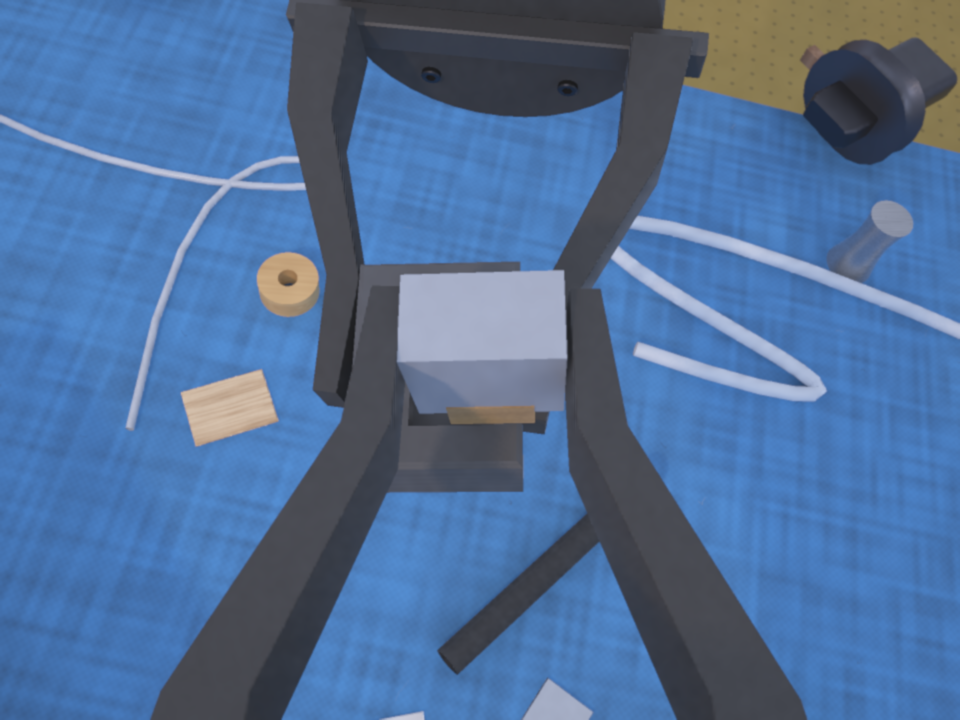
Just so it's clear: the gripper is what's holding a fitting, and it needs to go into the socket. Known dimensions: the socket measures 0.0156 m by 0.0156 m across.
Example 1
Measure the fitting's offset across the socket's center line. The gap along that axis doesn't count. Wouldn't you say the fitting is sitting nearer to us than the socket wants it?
Yes
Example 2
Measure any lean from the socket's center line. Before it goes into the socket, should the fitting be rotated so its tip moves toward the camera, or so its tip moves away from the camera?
It should be rotated so its tip moves toward the camera.
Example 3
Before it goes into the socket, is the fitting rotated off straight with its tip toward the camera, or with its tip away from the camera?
It's rotated with its tip away from the camera.
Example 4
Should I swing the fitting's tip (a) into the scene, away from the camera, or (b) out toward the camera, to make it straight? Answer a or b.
b
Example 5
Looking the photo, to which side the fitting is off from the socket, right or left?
Right
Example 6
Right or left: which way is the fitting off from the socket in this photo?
It's off to the right.
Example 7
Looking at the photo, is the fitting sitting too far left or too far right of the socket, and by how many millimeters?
Too far right, 7.3 mm
